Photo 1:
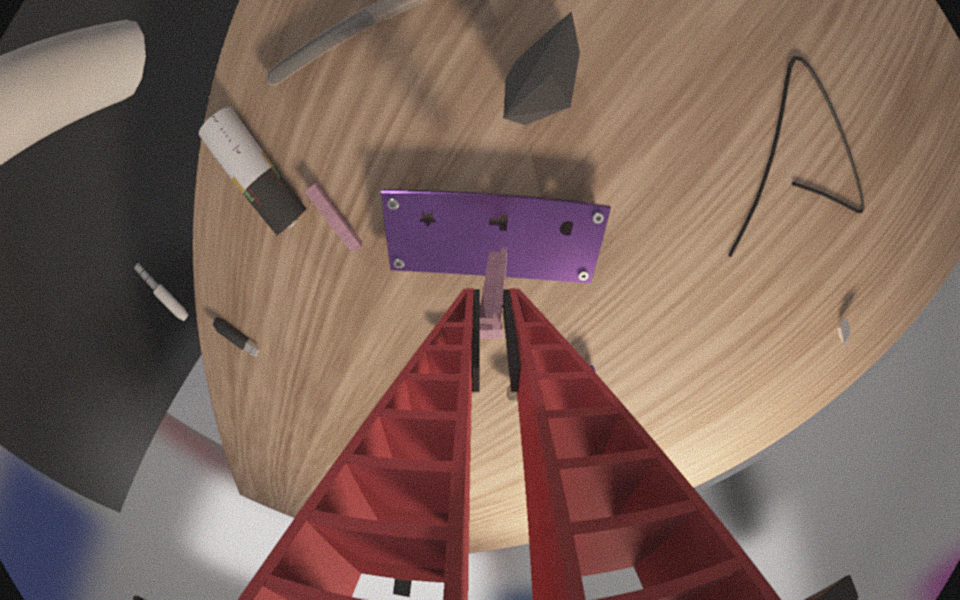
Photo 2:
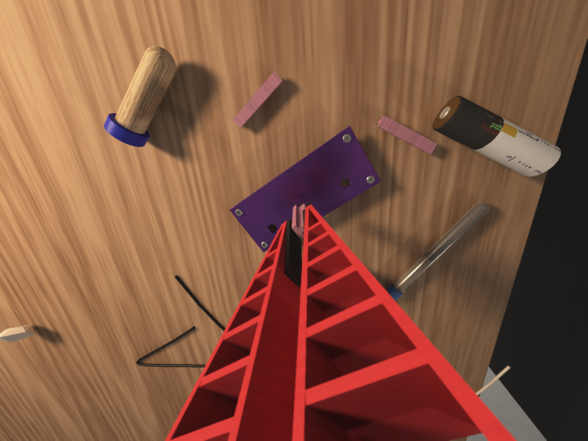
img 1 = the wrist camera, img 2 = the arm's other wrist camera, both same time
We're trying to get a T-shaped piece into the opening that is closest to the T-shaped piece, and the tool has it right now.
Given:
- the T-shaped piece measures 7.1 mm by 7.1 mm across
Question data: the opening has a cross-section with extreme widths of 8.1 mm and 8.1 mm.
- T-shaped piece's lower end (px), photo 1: (498, 254)
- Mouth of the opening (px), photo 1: (498, 222)
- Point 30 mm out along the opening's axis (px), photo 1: (498, 258)
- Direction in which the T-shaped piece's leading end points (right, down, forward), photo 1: [0.11, -0.63, 0.77]
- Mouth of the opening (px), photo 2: (306, 207)
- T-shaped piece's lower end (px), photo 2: (300, 208)
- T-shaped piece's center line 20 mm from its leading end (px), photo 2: (301, 217)
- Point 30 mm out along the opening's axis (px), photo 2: (306, 221)
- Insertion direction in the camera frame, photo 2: [0.07, -0.34, 0.94]
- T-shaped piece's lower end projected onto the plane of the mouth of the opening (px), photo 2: (301, 200)
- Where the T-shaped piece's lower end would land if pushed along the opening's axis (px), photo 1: (498, 234)
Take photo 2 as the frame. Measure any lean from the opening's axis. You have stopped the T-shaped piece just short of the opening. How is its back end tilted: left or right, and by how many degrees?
Right, 2.9°
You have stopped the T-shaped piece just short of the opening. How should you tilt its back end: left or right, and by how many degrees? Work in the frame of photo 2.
Left, 2.9°
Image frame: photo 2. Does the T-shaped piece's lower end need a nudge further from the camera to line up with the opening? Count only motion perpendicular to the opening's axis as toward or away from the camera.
Yes
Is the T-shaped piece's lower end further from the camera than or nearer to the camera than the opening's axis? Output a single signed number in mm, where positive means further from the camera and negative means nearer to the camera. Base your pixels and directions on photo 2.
-4.3
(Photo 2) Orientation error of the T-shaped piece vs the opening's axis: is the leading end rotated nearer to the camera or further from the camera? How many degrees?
2.4 deg further
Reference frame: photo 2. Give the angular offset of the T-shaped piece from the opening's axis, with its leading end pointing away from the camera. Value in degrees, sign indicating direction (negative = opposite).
2.4
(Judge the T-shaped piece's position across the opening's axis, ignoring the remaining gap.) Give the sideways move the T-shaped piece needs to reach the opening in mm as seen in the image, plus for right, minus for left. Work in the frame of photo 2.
+4.0 mm
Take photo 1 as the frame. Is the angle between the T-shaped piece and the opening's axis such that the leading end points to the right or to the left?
Right
